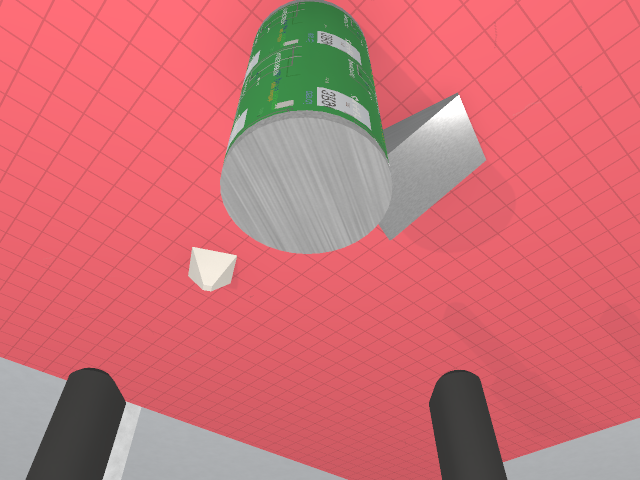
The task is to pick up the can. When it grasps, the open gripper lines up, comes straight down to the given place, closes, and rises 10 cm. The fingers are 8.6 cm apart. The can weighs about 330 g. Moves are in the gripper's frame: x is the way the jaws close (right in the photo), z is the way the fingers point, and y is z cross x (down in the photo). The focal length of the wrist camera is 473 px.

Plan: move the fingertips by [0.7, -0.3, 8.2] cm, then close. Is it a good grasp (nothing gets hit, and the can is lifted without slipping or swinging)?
Yes

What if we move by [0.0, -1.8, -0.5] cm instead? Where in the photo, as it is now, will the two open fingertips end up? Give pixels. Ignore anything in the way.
[94, 368] and [448, 370]

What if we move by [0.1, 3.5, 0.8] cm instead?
[159, 415] and [411, 416]

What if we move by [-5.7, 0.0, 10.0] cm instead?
[57, 169] and [259, 172]

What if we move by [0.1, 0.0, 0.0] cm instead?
[127, 385] and [436, 387]

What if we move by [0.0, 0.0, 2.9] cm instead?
[148, 303] and [416, 305]

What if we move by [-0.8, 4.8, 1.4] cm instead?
[147, 415] and [380, 416]

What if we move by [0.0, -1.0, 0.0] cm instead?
[111, 366] and [438, 368]
